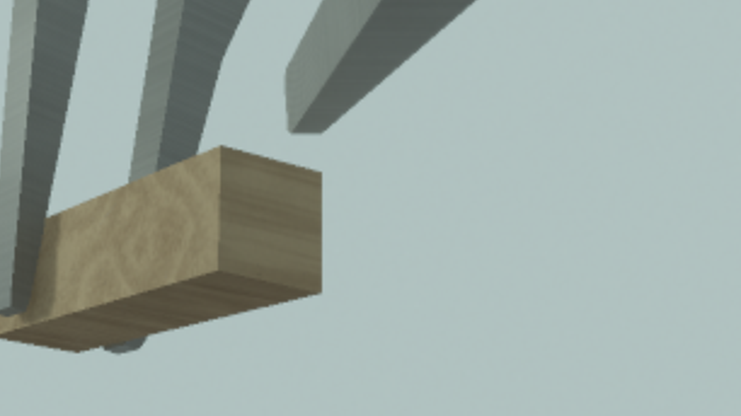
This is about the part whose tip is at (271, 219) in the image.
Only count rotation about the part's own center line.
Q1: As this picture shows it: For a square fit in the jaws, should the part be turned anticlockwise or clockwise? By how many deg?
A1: Clockwise, 7°
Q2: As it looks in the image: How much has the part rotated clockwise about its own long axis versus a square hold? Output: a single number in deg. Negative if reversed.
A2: -7
